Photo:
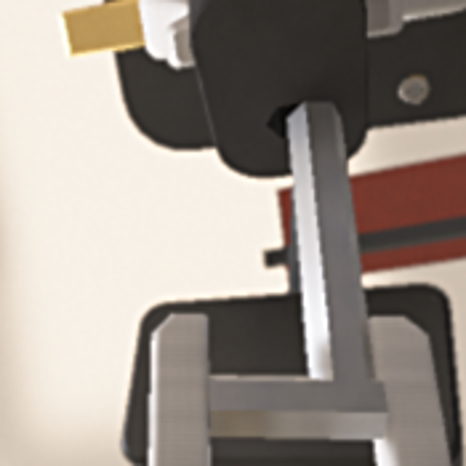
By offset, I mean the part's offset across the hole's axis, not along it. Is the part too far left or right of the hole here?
right
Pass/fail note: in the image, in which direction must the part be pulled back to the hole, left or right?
Left
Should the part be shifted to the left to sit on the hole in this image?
Yes
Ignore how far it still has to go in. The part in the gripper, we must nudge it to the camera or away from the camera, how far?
Away from the camera, 2 mm.
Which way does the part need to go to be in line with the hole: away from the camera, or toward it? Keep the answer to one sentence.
It needs to go away from the camera.
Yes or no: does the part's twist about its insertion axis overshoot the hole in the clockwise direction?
Yes
